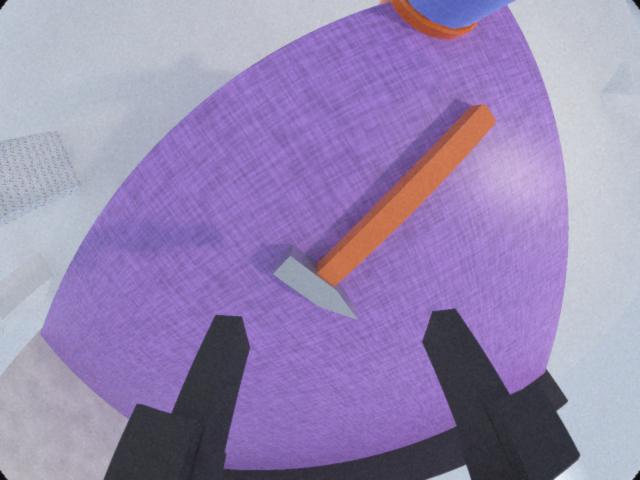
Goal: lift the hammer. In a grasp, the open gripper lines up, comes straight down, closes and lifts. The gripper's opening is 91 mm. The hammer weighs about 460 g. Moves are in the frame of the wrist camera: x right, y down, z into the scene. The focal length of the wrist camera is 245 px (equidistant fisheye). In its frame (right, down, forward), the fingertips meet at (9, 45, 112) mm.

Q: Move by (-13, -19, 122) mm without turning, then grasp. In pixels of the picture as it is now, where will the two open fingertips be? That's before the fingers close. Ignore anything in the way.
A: (269, 267) and (362, 266)

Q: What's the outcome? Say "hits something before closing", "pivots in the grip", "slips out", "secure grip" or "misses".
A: secure grip

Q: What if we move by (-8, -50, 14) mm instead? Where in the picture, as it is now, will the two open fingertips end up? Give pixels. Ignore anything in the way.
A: (236, 231) and (406, 230)

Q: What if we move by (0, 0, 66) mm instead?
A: (271, 300) and (391, 297)

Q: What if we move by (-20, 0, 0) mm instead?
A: (210, 328) and (390, 329)

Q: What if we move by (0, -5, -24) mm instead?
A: (229, 340) and (449, 332)

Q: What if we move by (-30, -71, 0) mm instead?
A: (190, 189) and (371, 183)

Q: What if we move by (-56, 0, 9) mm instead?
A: (164, 316) and (317, 325)

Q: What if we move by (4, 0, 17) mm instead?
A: (261, 321) and (420, 316)

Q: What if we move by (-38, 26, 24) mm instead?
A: (205, 349) and (348, 355)
